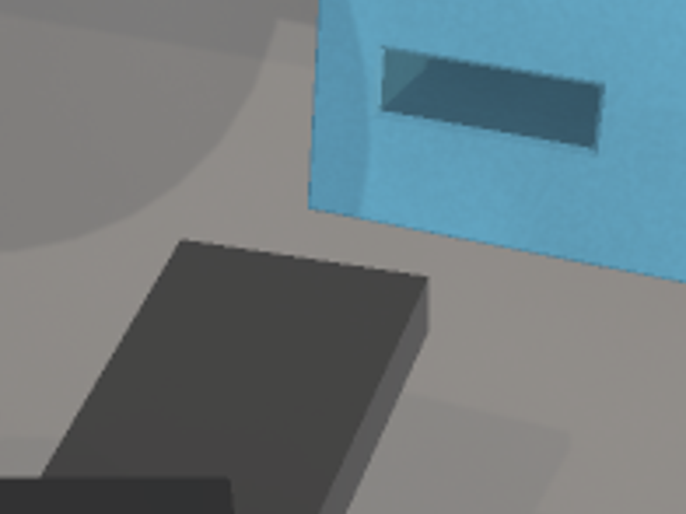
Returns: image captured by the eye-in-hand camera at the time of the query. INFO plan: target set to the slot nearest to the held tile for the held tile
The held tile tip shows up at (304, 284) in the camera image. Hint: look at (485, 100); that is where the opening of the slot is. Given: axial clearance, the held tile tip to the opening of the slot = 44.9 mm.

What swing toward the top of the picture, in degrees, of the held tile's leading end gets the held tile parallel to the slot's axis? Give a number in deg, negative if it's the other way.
-11

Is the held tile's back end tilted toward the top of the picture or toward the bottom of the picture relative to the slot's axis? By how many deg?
Down, 11°

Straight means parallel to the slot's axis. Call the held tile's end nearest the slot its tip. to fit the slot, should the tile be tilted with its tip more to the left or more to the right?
right

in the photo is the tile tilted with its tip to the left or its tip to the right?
left
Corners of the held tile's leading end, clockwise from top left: (181, 237), (429, 275), (428, 331), (184, 293)
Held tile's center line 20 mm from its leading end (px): (225, 434)
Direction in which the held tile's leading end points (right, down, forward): [0.35, -0.67, 0.65]
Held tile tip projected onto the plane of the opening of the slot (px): (486, 100)
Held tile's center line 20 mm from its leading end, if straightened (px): (201, 387)
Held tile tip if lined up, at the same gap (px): (303, 284)
